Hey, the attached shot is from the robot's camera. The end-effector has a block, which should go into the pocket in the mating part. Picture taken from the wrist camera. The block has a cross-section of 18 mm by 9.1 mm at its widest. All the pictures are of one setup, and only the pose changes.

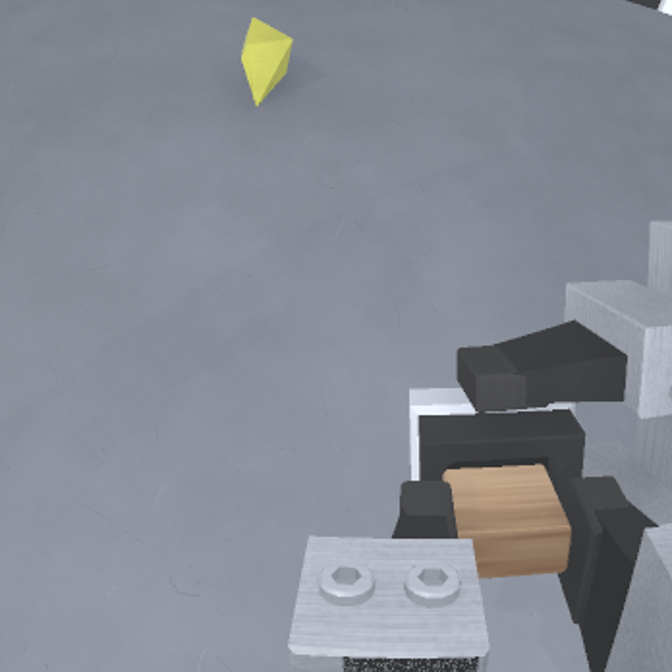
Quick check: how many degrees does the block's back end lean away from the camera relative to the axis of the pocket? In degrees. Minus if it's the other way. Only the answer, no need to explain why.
0
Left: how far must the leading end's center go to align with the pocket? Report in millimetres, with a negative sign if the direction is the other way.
-1.4
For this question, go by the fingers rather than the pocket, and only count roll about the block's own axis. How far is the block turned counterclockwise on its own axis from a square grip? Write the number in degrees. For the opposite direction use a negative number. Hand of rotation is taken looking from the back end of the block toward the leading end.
2
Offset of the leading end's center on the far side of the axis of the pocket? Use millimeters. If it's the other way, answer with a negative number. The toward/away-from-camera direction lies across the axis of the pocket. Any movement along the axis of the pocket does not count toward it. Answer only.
-1.0
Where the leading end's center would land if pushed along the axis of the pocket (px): (493, 488)
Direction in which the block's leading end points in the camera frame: [-0.01, -0.17, 0.99]

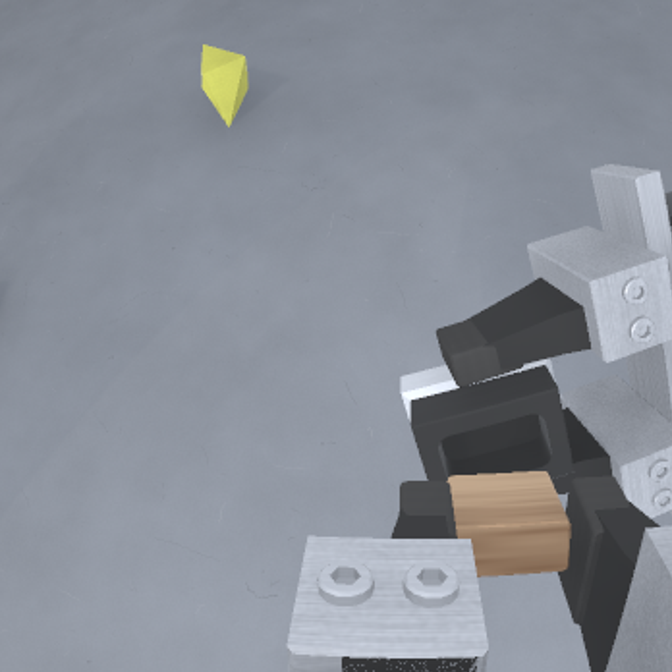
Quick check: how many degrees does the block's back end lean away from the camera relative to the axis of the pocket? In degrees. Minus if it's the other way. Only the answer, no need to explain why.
-10
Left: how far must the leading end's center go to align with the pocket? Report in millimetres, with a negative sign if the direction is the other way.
-1.7
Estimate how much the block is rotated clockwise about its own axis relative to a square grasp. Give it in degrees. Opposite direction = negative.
-4
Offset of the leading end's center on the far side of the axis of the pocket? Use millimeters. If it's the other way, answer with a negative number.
0.7
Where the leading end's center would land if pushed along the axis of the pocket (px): (488, 457)
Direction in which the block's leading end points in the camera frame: [0.04, -0.07, 1.00]

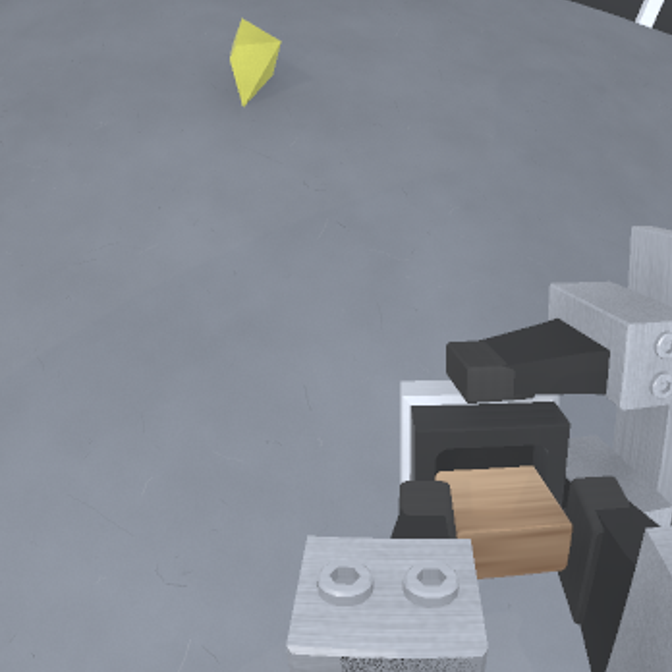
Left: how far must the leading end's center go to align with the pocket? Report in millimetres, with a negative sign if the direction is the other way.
-2.0
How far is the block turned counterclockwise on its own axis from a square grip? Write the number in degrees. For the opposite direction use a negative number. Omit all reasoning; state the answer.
0
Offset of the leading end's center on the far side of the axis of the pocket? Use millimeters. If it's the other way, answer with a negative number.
-1.6
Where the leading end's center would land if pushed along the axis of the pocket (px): (479, 473)
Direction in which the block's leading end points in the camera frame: [-0.10, -0.15, 0.98]

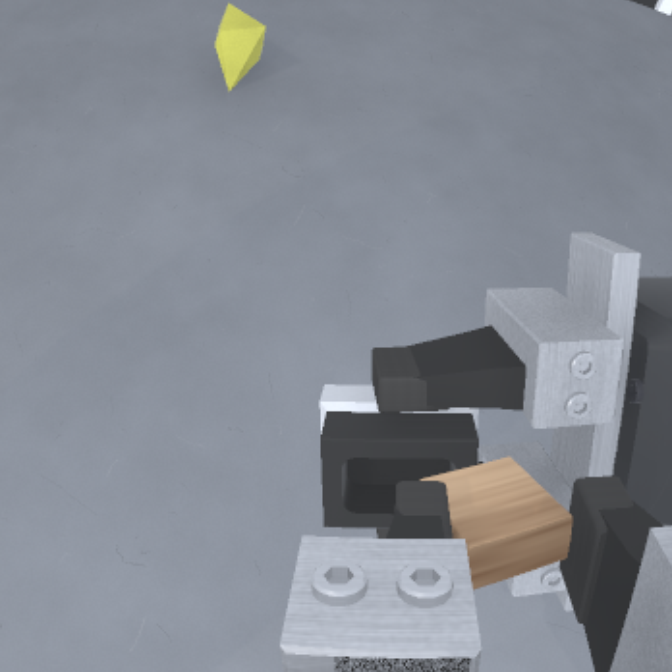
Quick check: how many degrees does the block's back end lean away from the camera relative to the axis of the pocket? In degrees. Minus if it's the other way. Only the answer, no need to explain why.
2
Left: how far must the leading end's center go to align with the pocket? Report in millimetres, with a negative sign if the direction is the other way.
12.2
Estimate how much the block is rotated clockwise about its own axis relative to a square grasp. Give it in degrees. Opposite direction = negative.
-5
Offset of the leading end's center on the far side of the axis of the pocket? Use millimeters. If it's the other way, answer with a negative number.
-3.4
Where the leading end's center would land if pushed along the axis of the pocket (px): (462, 465)
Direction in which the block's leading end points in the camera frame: [-0.33, -0.20, 0.92]

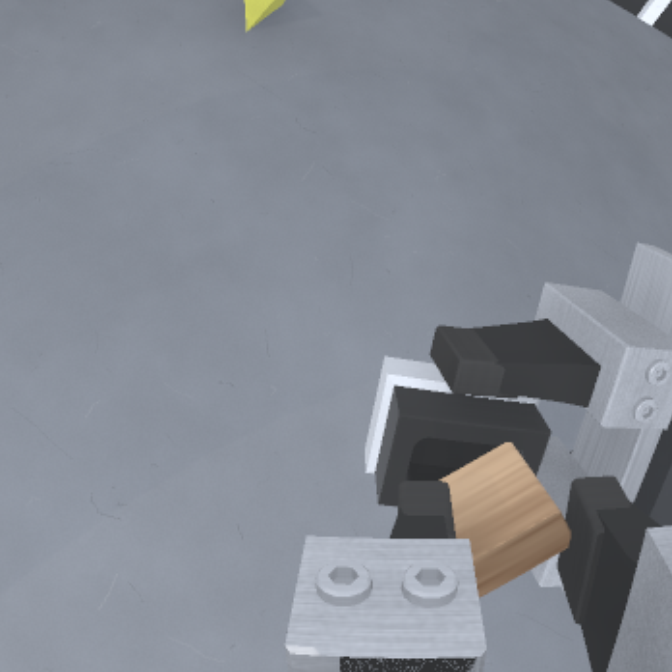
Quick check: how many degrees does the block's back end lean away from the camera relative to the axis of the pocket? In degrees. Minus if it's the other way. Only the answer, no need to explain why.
4
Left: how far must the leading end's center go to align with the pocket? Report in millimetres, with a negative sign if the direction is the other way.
1.0
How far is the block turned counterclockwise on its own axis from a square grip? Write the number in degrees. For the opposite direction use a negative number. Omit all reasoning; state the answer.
28
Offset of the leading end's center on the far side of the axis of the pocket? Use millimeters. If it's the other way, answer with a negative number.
-2.3
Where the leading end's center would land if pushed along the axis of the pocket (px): (466, 459)
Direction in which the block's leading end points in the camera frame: [-0.23, -0.28, 0.93]

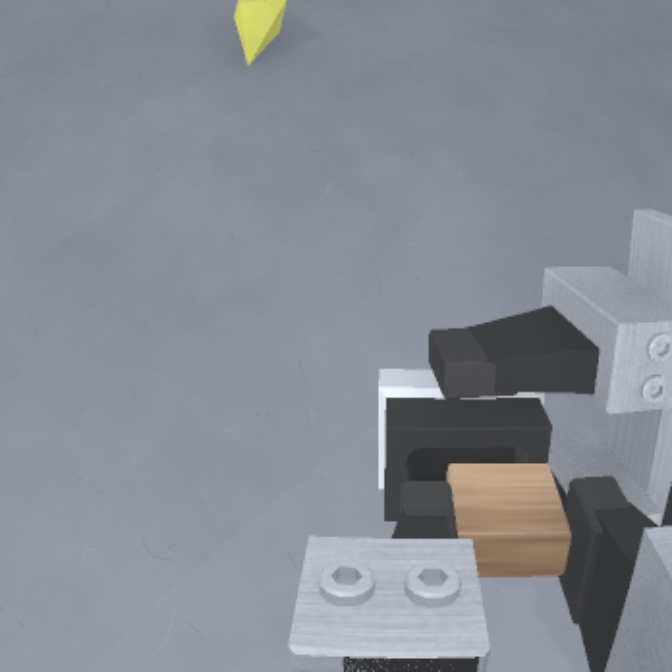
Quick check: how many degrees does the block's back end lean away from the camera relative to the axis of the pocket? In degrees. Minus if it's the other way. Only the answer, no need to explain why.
-1
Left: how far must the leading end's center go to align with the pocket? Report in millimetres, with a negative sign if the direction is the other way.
5.1
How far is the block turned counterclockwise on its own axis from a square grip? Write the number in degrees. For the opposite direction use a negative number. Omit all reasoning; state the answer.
0
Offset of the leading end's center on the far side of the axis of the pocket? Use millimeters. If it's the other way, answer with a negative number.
1.6
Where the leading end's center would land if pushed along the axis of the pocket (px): (496, 478)
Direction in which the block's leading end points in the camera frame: [0.03, -0.23, 0.97]

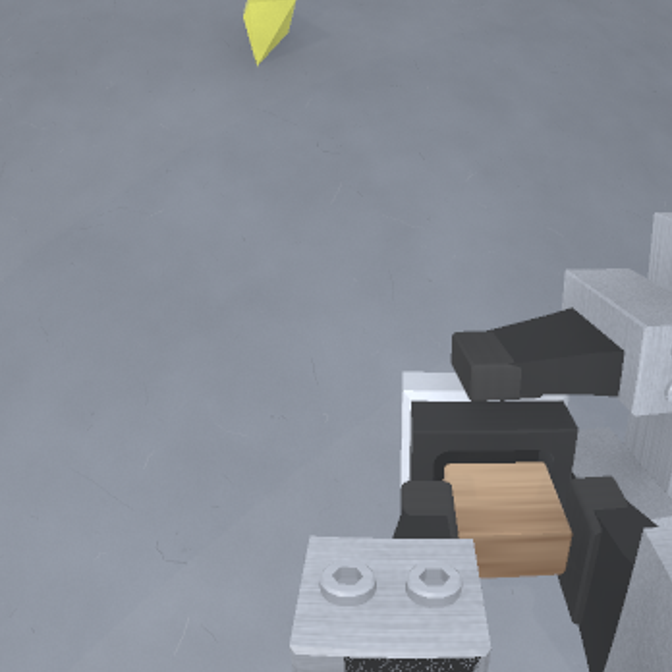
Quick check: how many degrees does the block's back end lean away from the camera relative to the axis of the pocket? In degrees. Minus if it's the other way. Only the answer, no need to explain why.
0
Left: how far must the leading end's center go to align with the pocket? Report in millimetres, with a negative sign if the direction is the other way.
0.0
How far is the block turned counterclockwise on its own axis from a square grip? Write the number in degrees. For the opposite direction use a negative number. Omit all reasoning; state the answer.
0
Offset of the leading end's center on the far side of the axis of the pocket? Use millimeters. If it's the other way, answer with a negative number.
0.0
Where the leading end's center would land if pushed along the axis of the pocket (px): (493, 480)
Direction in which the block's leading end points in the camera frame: [-0.01, -0.23, 0.97]

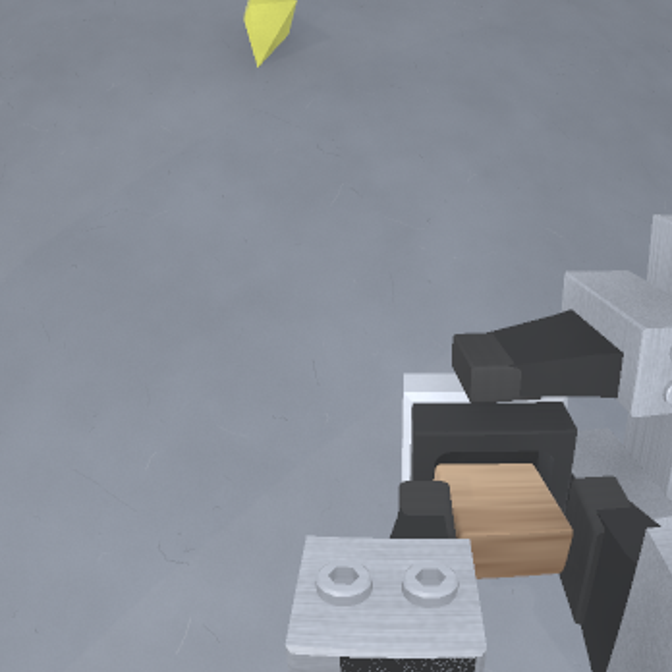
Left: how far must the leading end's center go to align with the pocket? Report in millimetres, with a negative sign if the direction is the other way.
-2.0
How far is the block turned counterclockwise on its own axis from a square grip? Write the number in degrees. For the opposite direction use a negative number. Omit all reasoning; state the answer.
-5
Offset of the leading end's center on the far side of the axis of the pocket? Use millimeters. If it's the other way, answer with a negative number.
-1.2
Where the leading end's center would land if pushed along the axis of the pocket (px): (481, 478)
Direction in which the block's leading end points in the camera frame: [-0.13, -0.23, 0.96]
